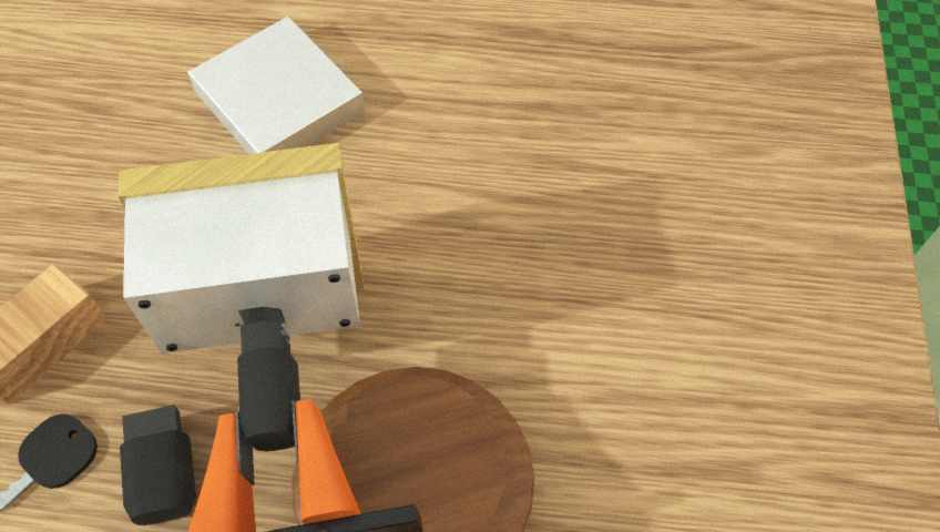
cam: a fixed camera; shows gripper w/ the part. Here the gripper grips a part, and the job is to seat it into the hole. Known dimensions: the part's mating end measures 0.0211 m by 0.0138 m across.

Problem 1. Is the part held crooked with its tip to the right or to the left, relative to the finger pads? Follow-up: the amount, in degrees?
Right, 1 deg
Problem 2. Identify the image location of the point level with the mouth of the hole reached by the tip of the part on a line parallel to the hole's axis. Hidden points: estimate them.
(266, 323)
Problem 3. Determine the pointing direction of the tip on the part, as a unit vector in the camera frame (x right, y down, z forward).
[-0.15, -0.88, 0.45]
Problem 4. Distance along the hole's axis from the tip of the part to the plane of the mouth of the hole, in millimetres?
3.9 mm
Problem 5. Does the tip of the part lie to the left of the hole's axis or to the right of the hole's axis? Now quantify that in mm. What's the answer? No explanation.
Right, 0.7 mm
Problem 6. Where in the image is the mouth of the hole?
(263, 320)
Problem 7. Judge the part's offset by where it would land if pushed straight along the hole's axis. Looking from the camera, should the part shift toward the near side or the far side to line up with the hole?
Near side
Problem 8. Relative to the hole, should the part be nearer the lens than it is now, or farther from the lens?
Nearer
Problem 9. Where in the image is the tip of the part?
(266, 332)
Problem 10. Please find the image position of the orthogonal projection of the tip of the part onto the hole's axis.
(264, 330)
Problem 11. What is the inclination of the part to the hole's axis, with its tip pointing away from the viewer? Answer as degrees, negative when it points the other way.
-3
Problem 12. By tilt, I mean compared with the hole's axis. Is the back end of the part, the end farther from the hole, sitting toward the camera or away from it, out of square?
Away from it
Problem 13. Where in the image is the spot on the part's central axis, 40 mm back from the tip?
(272, 435)
